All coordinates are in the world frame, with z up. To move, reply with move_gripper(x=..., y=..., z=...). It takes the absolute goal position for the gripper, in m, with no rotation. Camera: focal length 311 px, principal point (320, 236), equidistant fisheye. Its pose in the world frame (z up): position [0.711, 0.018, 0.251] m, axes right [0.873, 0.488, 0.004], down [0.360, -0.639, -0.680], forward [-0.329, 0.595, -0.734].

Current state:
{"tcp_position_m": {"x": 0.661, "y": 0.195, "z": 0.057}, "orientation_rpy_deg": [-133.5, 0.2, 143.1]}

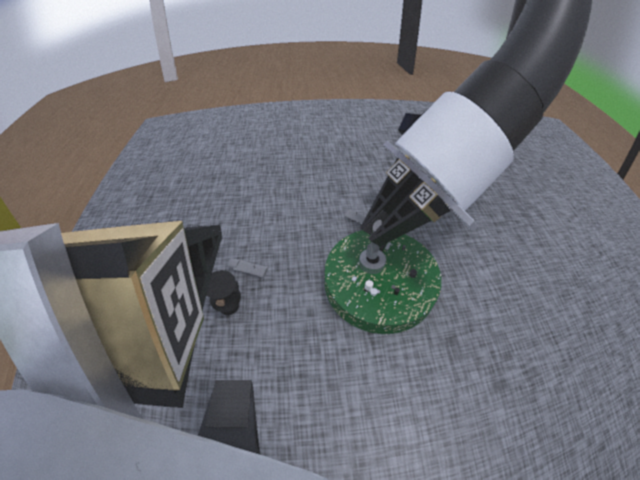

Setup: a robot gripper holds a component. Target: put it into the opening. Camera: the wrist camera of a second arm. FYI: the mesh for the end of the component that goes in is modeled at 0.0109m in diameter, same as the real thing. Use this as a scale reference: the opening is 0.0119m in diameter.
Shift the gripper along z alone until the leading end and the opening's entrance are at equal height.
move_gripper(x=0.661, y=0.195, z=0.054)
